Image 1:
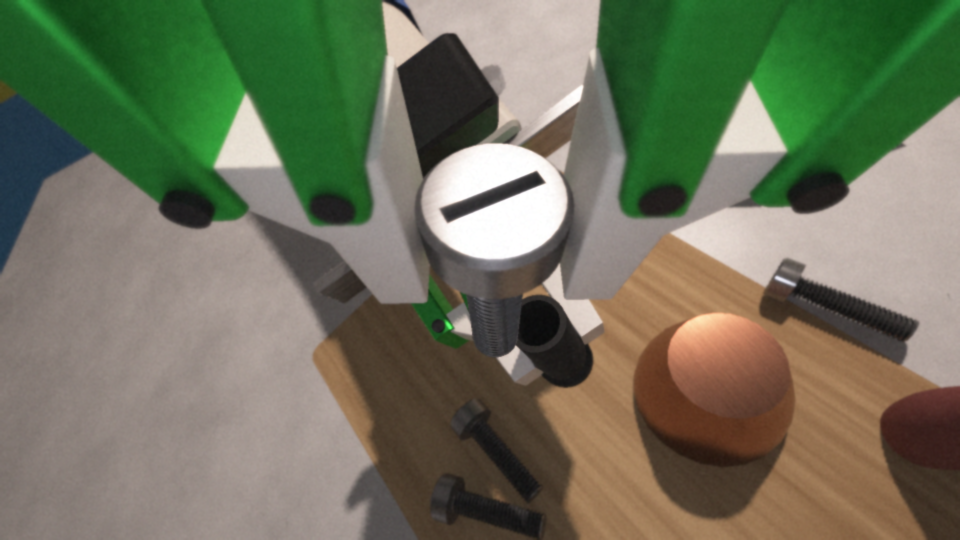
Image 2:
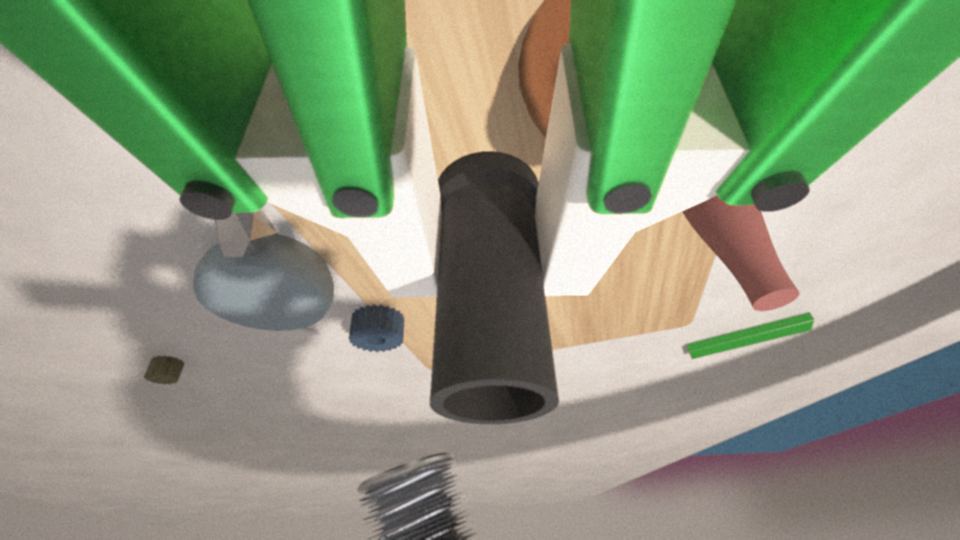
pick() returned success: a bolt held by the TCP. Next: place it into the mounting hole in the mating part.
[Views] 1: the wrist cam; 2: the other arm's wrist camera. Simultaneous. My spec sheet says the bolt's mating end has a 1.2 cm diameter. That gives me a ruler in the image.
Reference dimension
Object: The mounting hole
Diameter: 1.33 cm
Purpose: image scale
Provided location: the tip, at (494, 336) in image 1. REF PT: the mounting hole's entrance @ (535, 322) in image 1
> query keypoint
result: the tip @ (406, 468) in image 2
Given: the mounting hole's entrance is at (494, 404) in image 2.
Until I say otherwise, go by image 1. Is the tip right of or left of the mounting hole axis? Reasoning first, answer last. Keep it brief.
Tip at (494, 336), mounting hole at (535, 322)
Gap along the axis ≈ 7.4 mm
Pushed straight in, it lands at (504, 344)
Its miss has a component of 32.9 px left
Scale that way ≈ 3.51 px/mm
Offset = 32.9 / 3.51 = 9.4 mm
Answer: left
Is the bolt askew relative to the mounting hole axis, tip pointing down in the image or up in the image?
down
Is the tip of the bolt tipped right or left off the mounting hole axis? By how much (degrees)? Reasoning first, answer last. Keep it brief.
Tip at (494, 336)
50 mm back along its center line: (494, 223)
If it were straight, that would be at (388, 242)
The difference has a component of 99.0 px right
At about 5.83 px/mm, that's 99.0 / 5.83 = 17.0 mm
Its tail end leans asin(17.0 / 50) = 20° that way, so its tip points left
Answer: left, 20 degrees
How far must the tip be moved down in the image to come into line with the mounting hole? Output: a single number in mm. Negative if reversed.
-5.1
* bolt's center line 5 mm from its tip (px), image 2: (416, 515)
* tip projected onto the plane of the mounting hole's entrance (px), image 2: (412, 406)
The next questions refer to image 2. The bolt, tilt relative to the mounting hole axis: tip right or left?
left
